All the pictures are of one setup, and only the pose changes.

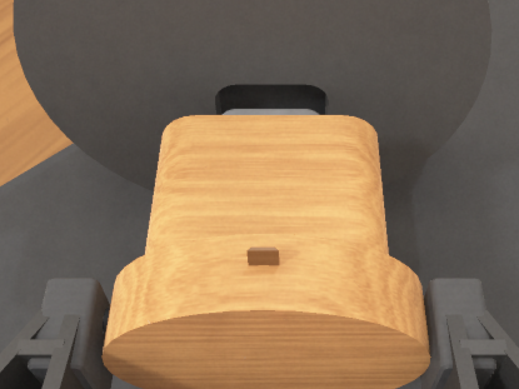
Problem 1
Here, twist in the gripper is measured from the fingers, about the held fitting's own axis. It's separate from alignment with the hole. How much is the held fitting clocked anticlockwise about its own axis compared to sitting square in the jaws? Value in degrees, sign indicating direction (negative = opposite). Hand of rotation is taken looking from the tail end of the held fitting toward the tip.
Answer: 0.0
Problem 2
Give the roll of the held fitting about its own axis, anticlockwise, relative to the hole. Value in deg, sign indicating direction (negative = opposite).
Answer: 0.0
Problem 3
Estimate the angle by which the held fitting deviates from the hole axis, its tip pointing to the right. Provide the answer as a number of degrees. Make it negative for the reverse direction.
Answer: 0.0
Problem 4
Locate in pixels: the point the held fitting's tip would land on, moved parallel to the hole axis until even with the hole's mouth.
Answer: (272, 124)
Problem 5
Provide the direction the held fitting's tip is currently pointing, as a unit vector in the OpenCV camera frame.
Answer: [0.00, -0.82, 0.57]

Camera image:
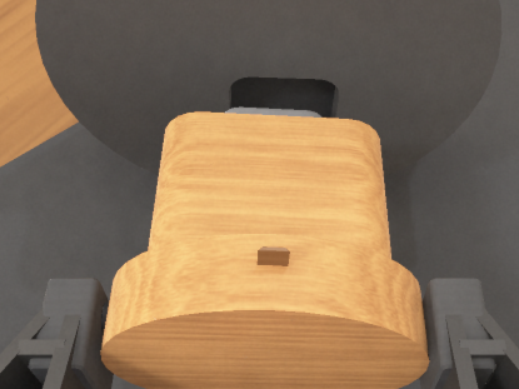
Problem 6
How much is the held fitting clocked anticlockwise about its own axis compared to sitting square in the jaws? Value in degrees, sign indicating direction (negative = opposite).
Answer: -4.0
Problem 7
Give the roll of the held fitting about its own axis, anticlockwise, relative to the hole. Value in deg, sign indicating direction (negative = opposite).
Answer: -1.1
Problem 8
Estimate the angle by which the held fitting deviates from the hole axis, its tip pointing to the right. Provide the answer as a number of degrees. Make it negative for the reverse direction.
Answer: +0.3
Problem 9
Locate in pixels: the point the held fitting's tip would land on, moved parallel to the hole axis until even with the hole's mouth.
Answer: (272, 109)
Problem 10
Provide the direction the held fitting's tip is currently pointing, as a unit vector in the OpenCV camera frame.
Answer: [0.00, -0.82, 0.57]

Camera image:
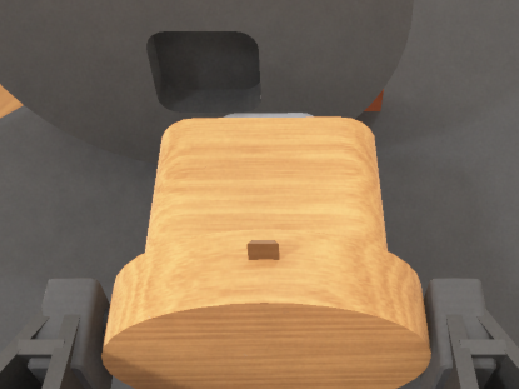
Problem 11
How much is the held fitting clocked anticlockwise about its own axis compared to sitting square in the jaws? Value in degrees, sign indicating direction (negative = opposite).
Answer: 0.0
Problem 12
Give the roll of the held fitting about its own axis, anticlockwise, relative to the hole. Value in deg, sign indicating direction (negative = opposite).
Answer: 0.0
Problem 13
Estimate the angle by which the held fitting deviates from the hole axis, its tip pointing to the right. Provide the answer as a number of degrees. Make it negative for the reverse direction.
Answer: -0.3
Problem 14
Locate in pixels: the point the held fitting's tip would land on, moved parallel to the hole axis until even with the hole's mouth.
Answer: (271, 97)
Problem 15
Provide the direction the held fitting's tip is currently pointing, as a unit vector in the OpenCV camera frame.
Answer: [-0.01, -0.79, 0.61]

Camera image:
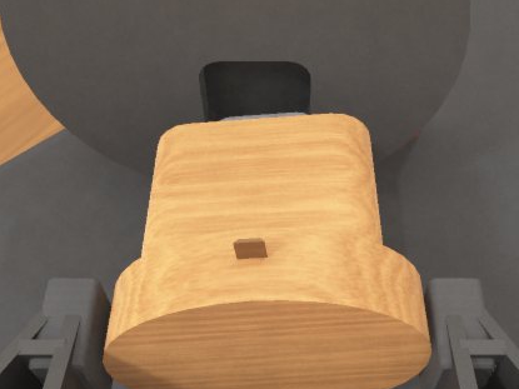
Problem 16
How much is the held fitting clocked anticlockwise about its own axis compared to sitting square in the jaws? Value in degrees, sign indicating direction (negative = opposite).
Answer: +4.8
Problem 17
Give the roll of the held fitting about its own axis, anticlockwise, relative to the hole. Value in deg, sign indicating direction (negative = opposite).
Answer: +4.8
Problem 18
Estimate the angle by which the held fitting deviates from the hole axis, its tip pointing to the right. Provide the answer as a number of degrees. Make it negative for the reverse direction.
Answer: -0.7
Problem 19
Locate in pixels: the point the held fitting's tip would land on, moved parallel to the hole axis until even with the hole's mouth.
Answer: (269, 116)
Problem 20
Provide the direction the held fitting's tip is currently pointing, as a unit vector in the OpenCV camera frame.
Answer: [-0.01, -0.79, 0.62]

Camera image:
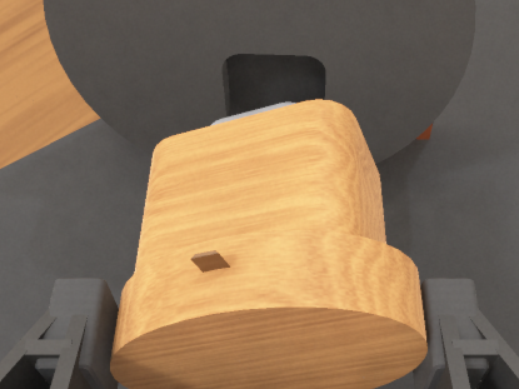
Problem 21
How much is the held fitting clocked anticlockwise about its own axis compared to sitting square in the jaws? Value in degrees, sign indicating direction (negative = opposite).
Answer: +20.1
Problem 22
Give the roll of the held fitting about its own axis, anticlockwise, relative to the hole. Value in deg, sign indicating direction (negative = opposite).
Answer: +20.1
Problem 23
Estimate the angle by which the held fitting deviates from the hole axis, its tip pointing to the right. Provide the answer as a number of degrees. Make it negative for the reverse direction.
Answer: -3.0
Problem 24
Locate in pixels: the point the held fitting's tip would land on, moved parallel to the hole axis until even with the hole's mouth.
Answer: (275, 83)
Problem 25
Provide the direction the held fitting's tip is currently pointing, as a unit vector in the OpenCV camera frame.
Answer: [0.00, -0.82, 0.57]

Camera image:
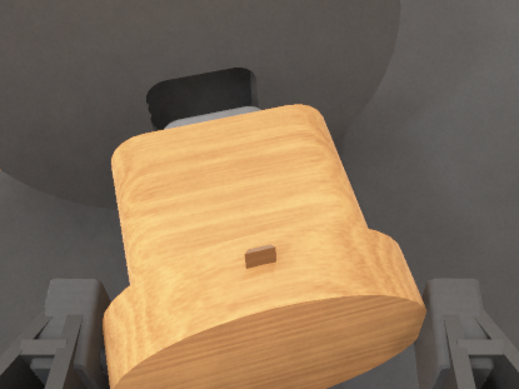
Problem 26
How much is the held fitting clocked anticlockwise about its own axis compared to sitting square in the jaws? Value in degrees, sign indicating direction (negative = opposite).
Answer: 0.0
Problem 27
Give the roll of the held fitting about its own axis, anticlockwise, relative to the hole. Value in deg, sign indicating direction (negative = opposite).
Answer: 0.0
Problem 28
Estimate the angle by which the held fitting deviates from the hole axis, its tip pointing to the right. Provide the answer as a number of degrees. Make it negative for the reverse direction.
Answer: -0.1
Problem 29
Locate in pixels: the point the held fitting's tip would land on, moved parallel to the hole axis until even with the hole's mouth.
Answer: (207, 113)
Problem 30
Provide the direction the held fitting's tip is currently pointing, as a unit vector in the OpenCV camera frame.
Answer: [-0.26, -0.79, 0.55]

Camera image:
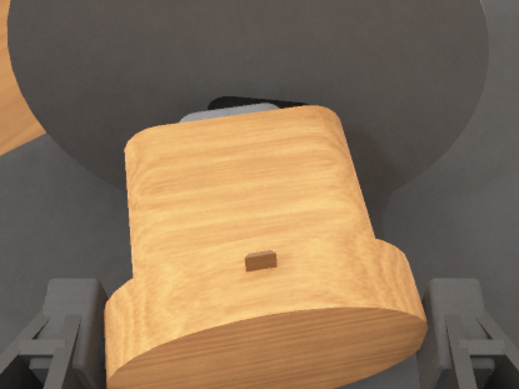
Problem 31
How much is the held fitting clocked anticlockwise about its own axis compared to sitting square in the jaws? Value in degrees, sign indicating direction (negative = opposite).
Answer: -0.2
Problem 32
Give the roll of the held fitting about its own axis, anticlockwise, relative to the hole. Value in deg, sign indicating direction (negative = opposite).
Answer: +7.2
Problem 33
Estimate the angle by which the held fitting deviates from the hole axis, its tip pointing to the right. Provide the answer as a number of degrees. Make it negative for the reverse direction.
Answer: -10.8
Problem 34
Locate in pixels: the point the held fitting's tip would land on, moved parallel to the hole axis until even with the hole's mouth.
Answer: (233, 130)
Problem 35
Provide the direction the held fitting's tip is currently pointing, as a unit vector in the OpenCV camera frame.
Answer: [-0.18, -0.83, 0.53]

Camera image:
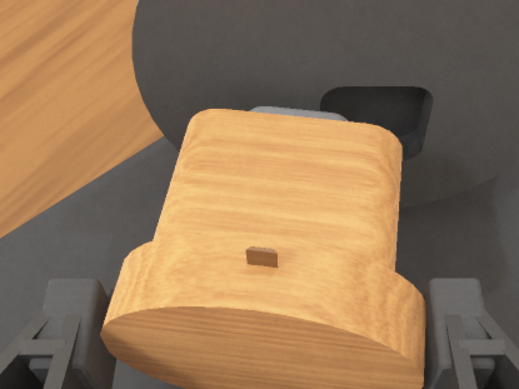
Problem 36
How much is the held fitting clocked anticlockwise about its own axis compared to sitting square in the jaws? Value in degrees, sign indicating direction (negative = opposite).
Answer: 0.0
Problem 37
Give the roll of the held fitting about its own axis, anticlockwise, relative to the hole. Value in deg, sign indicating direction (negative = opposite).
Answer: 0.0
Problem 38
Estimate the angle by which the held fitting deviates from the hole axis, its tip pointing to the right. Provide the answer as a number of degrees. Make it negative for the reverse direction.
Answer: +8.0
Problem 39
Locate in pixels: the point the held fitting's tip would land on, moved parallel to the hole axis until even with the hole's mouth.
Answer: (298, 123)
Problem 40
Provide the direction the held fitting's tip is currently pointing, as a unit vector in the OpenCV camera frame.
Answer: [0.14, -0.82, 0.56]
